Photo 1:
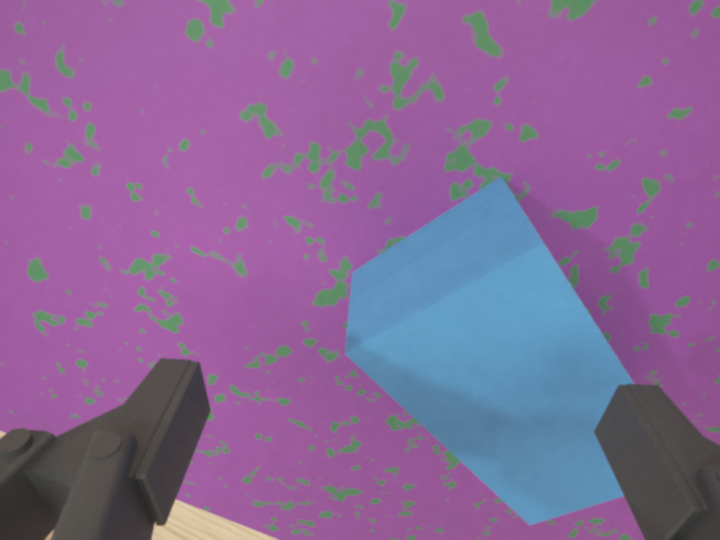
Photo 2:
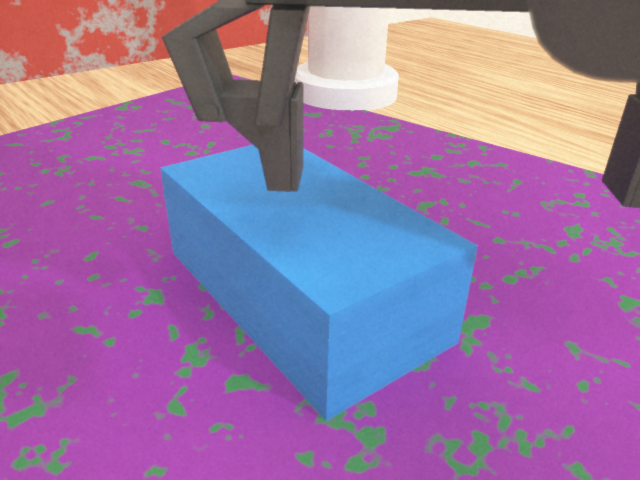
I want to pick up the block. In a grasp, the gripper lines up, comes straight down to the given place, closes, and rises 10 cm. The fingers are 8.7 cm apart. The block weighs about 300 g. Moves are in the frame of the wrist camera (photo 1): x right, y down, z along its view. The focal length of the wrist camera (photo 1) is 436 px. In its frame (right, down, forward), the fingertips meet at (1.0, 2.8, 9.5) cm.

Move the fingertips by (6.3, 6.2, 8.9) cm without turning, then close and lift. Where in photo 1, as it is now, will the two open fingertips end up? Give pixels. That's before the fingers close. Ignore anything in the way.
(428, 475) and (635, 487)

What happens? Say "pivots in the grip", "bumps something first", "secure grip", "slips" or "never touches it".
slips
